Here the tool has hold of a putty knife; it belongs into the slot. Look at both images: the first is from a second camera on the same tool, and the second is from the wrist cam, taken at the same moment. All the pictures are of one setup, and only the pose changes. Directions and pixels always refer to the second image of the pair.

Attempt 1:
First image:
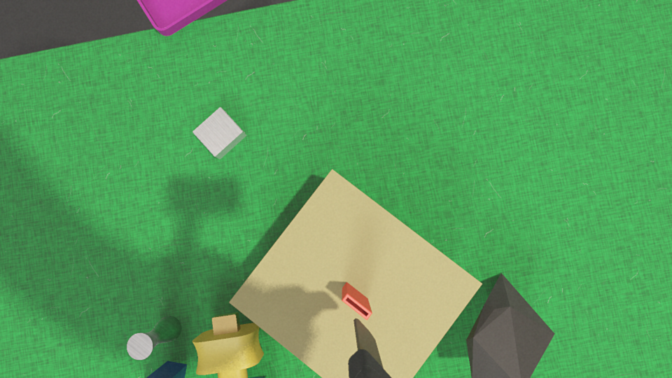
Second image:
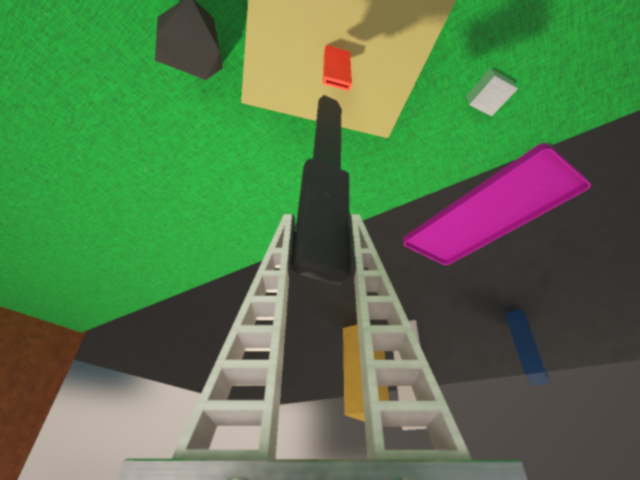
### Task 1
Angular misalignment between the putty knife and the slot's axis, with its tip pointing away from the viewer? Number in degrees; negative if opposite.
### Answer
1
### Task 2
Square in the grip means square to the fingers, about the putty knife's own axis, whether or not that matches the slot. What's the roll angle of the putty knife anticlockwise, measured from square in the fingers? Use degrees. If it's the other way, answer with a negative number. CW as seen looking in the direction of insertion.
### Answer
-24
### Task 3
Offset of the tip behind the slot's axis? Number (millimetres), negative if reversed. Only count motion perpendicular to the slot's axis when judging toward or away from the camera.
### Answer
-3.8
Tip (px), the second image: (330, 98)

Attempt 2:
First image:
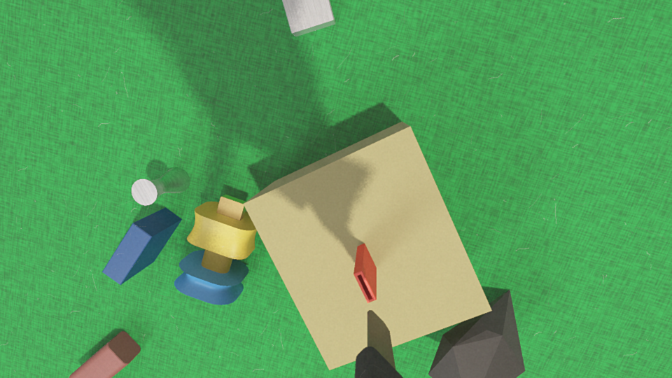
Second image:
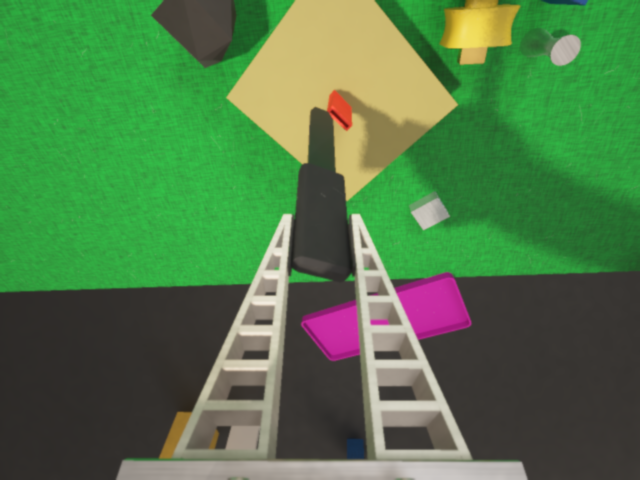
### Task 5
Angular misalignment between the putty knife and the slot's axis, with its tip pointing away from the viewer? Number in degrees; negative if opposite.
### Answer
-11
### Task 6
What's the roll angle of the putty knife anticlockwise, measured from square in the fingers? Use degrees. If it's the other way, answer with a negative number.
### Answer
-22
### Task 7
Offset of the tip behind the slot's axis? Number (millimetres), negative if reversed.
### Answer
-7.6
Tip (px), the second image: (321, 109)

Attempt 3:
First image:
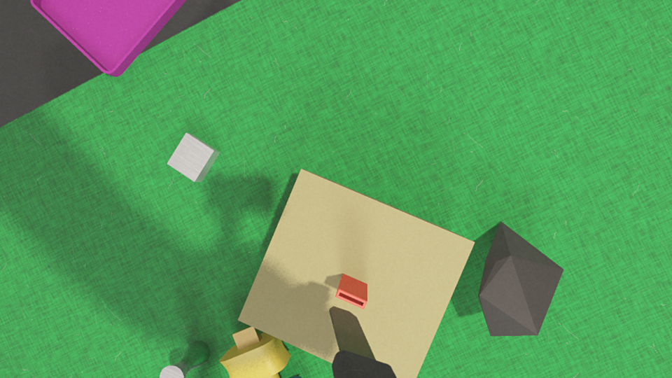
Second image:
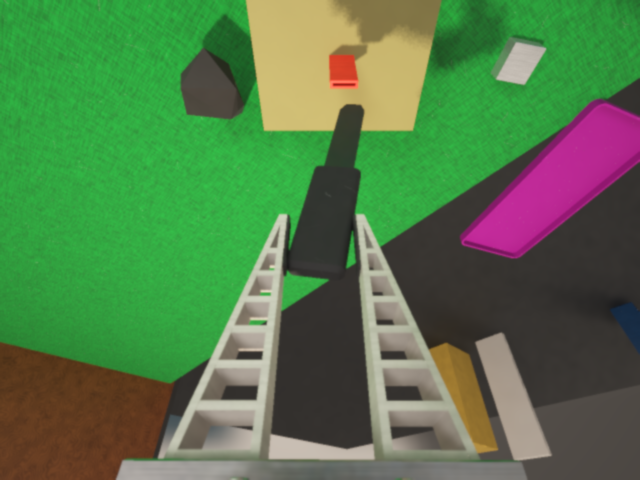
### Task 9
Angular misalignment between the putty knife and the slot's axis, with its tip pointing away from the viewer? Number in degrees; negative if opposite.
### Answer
0
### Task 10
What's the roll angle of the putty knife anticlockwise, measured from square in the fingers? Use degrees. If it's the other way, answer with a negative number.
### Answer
3
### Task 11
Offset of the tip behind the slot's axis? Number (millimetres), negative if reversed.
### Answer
1.1
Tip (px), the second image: (353, 104)
